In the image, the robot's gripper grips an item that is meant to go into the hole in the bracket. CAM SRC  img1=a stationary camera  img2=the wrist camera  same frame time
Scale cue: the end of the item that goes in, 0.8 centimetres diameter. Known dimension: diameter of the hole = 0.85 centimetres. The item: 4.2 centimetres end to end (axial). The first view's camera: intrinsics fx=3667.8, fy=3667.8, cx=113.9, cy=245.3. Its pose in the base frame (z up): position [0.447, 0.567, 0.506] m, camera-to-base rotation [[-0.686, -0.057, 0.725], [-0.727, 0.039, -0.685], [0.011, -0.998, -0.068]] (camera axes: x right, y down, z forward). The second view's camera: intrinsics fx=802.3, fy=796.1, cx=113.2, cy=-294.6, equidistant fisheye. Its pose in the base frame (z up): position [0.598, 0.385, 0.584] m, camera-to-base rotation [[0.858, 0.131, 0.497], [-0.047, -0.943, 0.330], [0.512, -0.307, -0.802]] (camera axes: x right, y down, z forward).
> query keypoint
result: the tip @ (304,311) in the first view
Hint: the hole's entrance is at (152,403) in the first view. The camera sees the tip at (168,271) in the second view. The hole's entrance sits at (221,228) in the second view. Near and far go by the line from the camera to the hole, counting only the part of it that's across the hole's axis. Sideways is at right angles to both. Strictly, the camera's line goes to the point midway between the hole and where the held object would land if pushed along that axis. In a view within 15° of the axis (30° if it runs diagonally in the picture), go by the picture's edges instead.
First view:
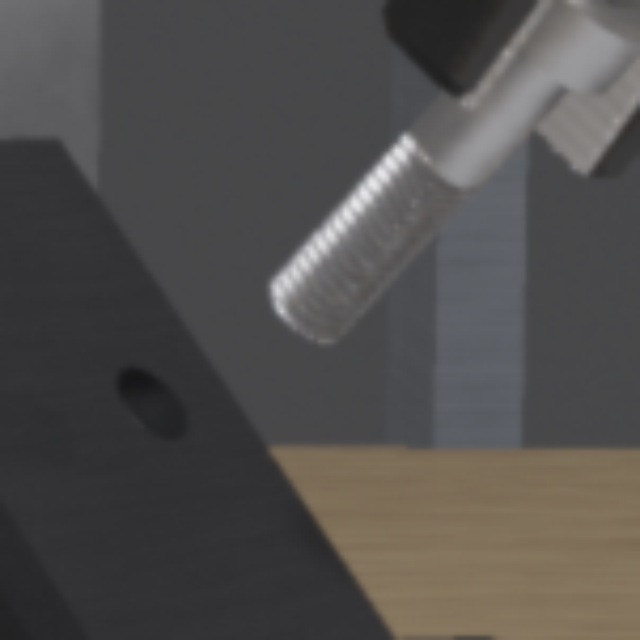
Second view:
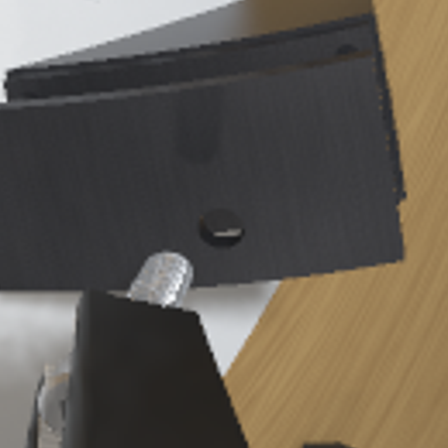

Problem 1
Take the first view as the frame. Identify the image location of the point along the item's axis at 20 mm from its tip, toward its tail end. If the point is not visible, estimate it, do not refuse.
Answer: (441,161)

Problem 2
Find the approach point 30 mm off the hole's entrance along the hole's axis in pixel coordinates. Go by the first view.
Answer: (363,196)

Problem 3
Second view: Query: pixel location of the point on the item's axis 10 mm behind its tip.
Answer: (154,298)

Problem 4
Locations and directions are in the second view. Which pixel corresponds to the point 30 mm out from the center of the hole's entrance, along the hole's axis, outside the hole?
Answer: (186,312)

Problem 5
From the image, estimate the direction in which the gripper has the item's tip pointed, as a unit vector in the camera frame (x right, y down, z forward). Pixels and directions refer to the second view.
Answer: [0.27, 0.24, 0.93]

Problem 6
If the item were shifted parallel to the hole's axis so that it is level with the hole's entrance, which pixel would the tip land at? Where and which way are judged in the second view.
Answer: (193,220)

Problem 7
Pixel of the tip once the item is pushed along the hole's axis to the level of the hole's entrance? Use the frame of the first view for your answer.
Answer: (164,446)
